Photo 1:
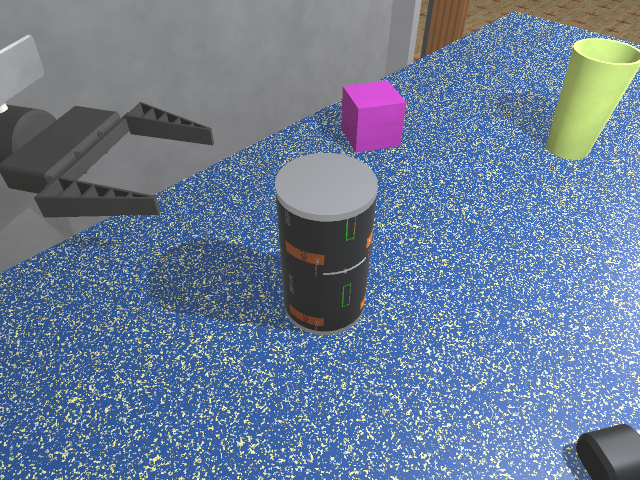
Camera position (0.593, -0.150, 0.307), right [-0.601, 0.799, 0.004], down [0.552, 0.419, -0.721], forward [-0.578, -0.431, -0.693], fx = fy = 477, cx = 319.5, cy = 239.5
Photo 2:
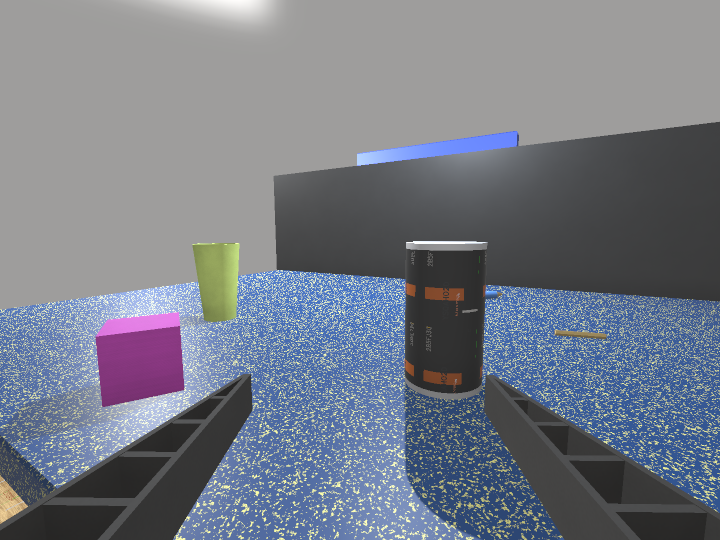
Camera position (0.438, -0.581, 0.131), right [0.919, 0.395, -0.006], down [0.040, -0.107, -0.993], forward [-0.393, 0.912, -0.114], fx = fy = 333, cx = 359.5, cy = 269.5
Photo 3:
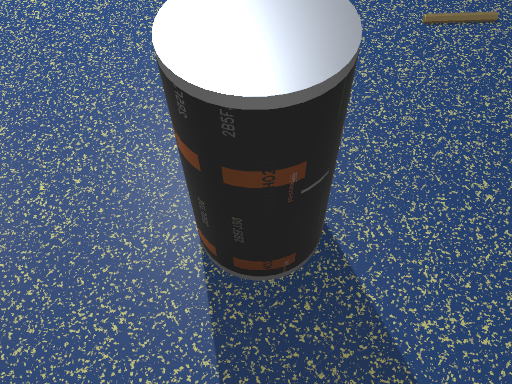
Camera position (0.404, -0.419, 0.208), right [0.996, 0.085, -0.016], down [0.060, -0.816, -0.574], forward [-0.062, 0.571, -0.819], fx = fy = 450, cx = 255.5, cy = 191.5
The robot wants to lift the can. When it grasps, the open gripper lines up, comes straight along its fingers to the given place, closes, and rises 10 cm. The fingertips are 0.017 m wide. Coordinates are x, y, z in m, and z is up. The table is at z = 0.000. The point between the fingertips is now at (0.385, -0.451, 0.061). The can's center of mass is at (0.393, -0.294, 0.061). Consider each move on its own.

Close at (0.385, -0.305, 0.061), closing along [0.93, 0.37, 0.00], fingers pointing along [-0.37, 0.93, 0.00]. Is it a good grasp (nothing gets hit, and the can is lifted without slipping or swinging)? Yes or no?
Yes

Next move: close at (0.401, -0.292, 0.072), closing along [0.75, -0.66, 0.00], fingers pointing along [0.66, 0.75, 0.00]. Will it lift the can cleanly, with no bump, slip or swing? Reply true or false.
true
